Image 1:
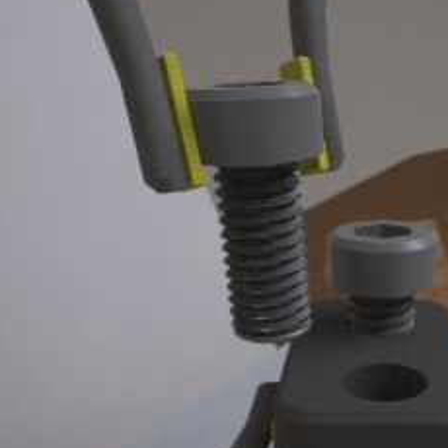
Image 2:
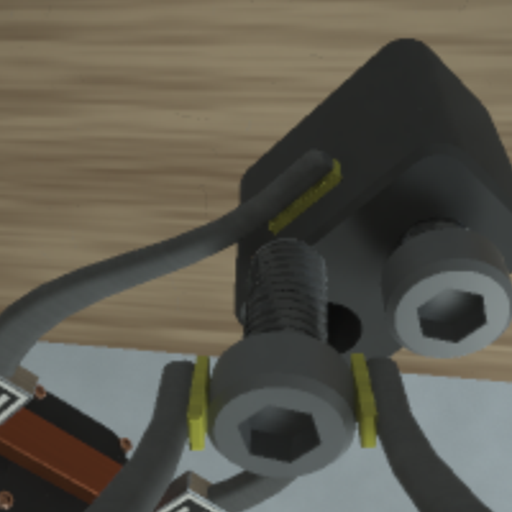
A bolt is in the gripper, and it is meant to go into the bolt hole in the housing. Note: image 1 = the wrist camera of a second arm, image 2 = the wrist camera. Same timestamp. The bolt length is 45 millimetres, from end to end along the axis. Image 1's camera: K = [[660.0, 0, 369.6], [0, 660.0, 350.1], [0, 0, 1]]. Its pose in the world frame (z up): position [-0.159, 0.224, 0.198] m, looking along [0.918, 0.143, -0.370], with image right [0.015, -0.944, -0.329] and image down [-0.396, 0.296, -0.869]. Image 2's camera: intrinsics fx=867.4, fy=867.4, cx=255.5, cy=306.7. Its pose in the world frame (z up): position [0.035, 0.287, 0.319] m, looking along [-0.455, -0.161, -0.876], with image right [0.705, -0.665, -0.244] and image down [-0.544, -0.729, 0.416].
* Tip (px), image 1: (272, 328)
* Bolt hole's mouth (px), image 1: (384, 381)
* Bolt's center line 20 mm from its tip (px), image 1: (262, 230)
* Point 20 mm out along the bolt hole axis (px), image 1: (385, 280)
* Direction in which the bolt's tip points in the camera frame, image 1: [0.03, 0.90, 0.43]
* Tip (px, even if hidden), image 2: (287, 268)
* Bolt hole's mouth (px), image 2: (325, 330)
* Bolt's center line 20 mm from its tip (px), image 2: (284, 333)
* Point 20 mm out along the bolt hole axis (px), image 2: (330, 393)
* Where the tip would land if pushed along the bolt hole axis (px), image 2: (287, 248)
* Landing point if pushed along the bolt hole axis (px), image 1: (274, 360)
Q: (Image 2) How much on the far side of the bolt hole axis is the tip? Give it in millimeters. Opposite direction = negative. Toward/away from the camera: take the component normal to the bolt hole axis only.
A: -23.2
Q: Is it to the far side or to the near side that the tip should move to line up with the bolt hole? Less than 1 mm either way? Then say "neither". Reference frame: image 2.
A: Far side
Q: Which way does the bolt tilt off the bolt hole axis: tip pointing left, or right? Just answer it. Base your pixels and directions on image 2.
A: Right
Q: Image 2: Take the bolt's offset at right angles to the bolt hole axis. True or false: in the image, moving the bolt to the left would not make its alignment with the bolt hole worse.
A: False
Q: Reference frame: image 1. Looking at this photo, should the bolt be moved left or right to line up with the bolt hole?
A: It should be moved right.
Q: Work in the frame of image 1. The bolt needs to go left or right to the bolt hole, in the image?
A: Right
